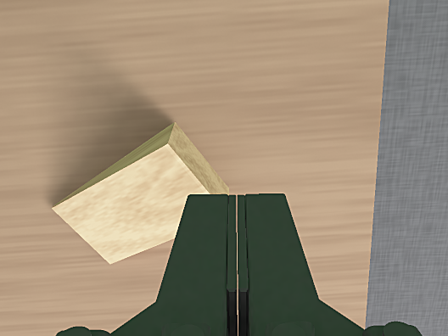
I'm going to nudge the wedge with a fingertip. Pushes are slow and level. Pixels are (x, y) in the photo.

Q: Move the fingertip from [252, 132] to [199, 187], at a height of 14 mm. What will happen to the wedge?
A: It slides, and turns clockwise by about 15° (seen from above).
